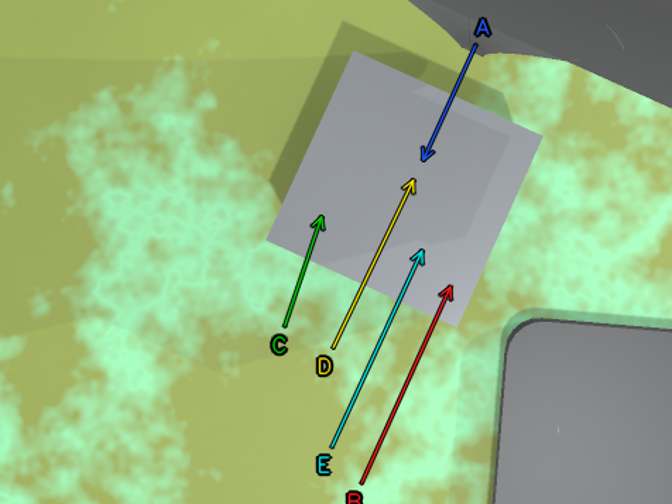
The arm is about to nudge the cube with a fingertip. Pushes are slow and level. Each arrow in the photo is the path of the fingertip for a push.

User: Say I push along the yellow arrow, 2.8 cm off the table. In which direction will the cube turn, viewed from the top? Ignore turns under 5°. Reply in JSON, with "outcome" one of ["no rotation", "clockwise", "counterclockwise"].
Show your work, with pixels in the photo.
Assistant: The push goes from [333, 347] to [413, 180].
In the photo, it goes mostly up.
The center of mass is at [408, 192].
The push's line passes through the center of mass.
Pushing up, through the center of mass, slides it with almost no turn.
Answer: {"outcome": "no rotation"}
